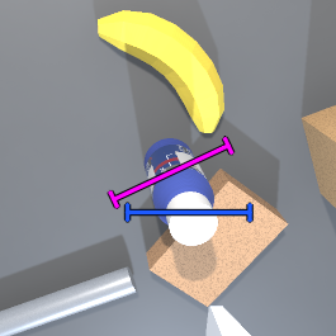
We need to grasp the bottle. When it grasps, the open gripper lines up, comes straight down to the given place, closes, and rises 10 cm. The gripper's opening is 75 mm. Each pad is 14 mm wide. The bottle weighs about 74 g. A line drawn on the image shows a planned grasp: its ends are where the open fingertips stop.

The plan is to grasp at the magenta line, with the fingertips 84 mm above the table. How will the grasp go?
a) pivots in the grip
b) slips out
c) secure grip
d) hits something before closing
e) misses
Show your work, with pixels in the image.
Open fingertips: [113, 199] and [228, 145]
Way in: clear.
Between the pads: nothing. They close 5 mm to the side of it.
Answer: e
